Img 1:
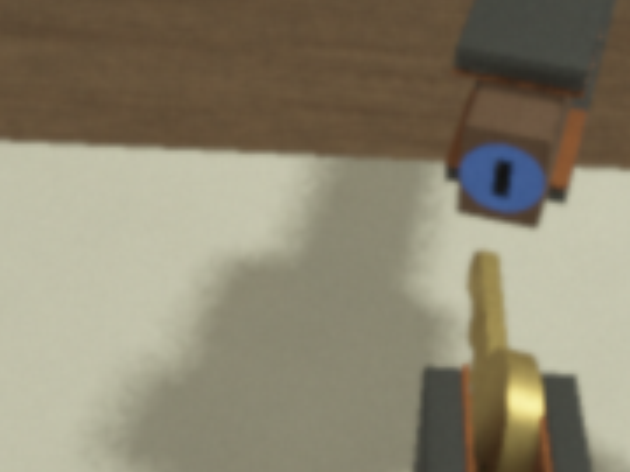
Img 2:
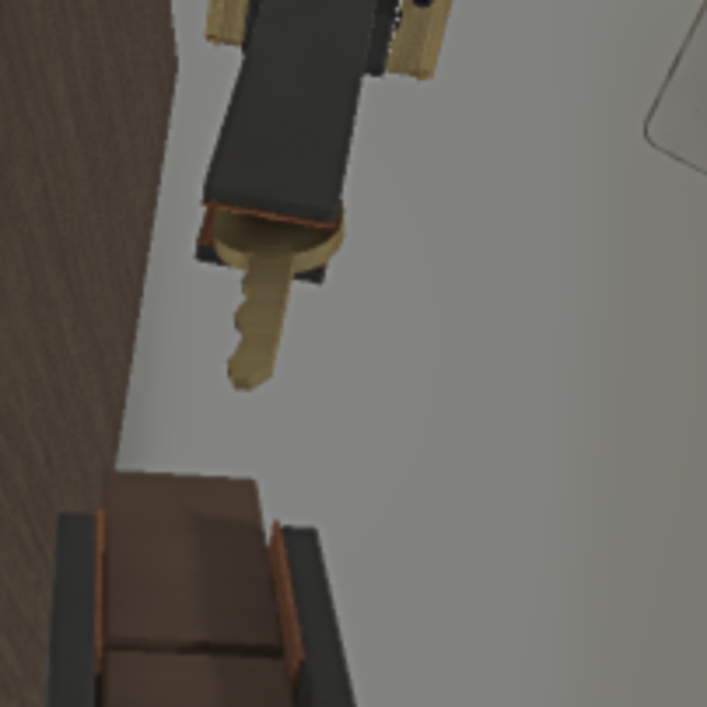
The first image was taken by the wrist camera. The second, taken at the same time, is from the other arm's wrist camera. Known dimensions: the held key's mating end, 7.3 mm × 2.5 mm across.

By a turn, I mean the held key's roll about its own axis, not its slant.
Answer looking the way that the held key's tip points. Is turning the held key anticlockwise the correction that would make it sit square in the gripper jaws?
yes

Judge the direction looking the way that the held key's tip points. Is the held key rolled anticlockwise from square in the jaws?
no

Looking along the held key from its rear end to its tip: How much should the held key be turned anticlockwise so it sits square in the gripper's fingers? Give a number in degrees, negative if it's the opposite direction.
12

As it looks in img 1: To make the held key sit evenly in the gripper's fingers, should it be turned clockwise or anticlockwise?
anticlockwise
